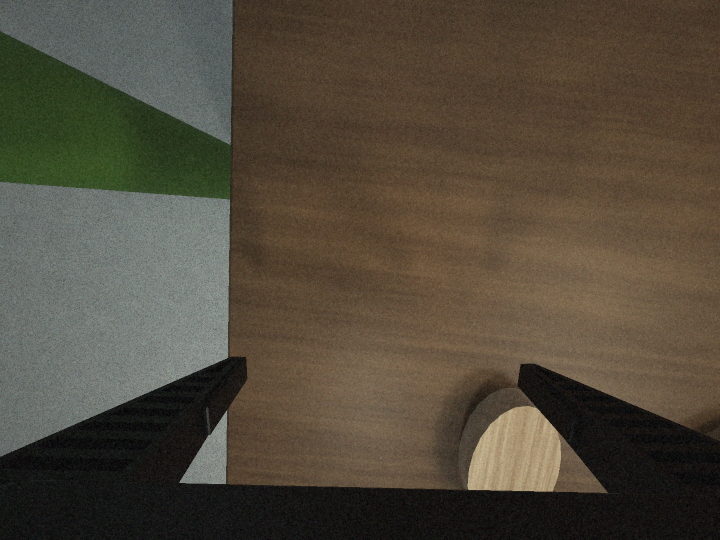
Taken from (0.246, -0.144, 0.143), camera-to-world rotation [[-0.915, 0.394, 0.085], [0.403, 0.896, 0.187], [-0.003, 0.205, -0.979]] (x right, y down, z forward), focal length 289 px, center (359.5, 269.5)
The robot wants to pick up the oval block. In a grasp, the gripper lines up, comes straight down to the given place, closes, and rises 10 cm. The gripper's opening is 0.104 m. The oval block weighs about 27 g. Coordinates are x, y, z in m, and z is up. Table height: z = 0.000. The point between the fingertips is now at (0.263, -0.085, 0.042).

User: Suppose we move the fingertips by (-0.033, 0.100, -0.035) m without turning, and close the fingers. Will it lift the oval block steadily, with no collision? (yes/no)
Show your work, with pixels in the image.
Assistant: Open fingertips: (409, 461) and (595, 465)
Their height above the table: 0.007 m
Way in: clear.
The fingers overlap it by 0.008 m from their tips.
Width at the pads: 0.046 m
Once gripped, the pads press on it head-on.
Weight: about 27 g
Center of mass: (506, 460), 0.003 m horizontally from the middle of where it's gripped
The pads can hold that.
Answer: yes

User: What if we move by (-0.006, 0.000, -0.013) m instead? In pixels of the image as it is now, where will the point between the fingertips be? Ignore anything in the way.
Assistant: (392, 349)

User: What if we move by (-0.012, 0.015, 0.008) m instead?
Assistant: (431, 405)

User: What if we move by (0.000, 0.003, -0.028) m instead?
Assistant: (381, 344)

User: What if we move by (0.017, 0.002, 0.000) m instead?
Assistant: (345, 390)

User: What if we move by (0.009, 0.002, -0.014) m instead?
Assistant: (362, 365)
